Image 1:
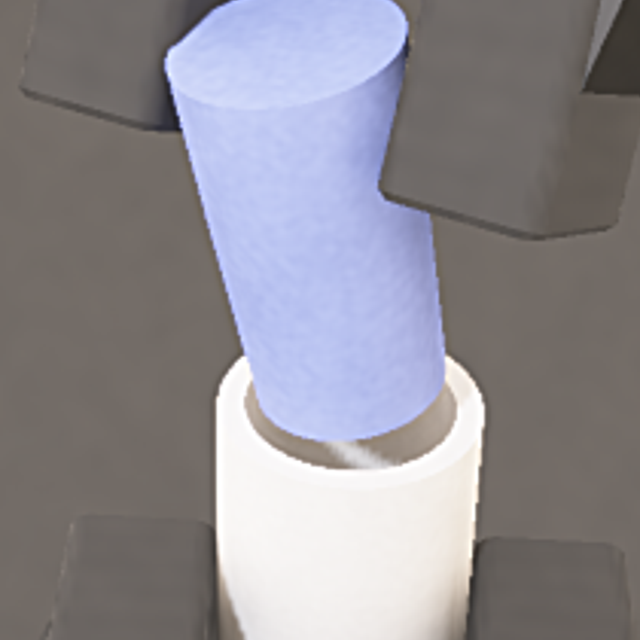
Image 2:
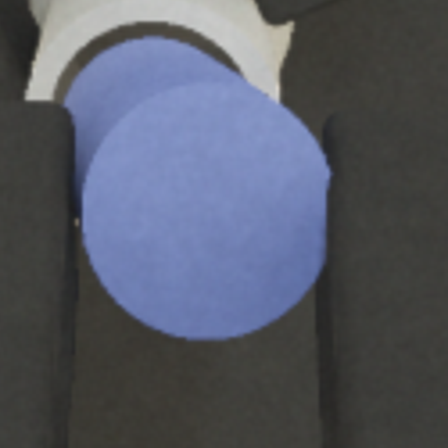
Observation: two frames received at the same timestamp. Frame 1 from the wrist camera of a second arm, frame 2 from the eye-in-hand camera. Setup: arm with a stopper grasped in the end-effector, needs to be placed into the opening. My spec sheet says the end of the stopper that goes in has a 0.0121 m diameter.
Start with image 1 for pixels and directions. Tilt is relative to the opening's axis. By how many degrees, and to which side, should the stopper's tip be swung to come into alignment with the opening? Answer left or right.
11 degrees, left

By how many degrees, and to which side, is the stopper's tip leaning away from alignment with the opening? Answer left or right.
11 degrees, right

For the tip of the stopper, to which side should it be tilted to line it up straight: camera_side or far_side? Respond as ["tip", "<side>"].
["tip", "camera_side"]

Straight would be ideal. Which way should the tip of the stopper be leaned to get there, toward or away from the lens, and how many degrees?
Toward the lens, 3°
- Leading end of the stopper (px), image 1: (350, 377)
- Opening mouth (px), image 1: (350, 403)
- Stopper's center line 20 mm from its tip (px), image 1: (293, 86)
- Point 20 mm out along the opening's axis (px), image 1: (362, 106)
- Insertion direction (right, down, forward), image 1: [0.01, 0.86, 0.50]
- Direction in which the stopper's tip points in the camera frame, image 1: [0.19, 0.83, 0.52]
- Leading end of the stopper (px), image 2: (152, 131)
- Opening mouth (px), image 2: (152, 122)
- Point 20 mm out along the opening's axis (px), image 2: (143, 233)
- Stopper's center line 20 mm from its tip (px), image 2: (201, 200)
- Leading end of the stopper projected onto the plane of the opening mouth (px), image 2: (153, 122)
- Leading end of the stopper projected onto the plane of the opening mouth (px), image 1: (349, 403)
